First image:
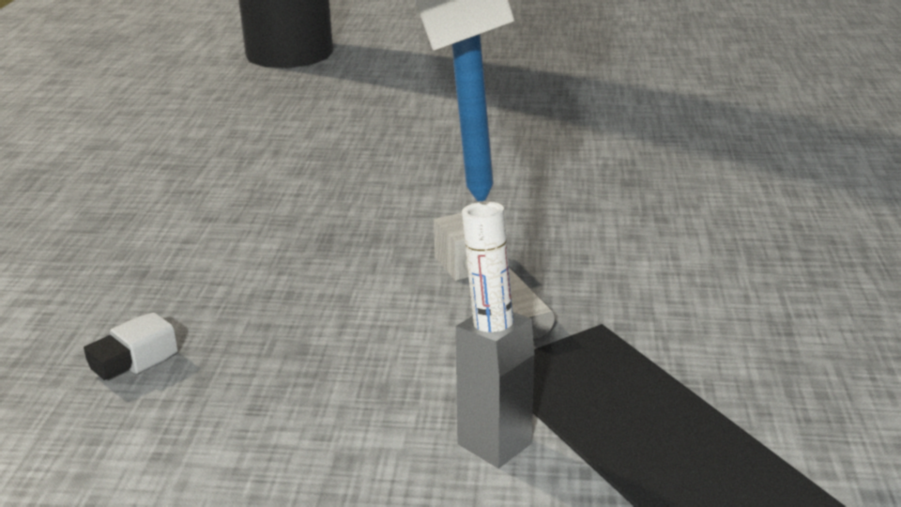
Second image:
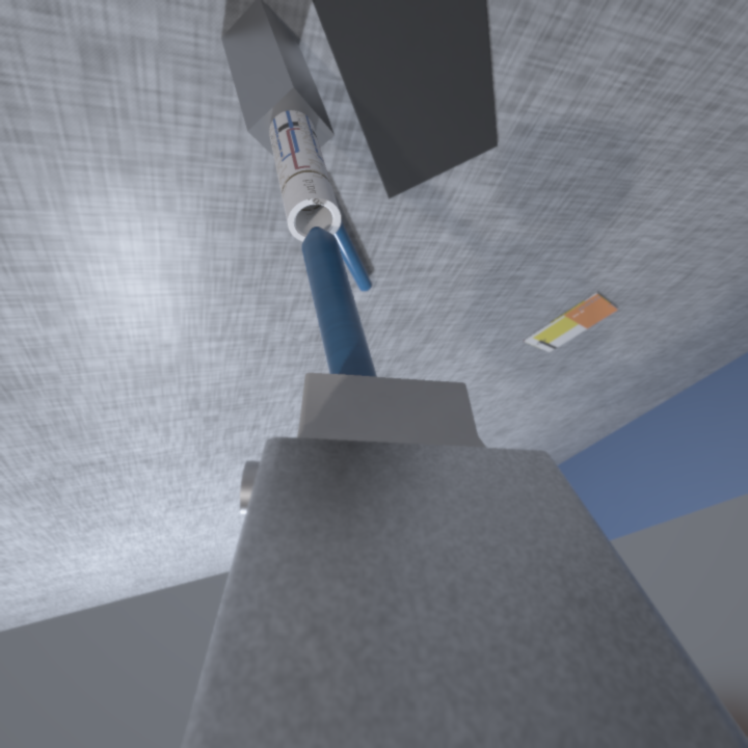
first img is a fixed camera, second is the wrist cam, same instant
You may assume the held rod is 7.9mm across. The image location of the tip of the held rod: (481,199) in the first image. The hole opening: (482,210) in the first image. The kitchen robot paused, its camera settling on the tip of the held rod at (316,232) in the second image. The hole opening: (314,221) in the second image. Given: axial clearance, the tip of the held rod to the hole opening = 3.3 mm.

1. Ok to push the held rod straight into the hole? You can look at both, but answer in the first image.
Yes. It's lined up and straight, so push it straight in.
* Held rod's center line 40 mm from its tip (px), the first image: (468,60)
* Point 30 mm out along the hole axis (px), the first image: (473,108)
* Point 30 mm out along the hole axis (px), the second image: (340,323)
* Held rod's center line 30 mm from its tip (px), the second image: (343,336)
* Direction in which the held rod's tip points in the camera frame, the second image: [-0.23, -0.80, 0.55]
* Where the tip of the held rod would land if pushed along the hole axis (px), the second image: (313,222)
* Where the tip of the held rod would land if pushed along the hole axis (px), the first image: (482,210)
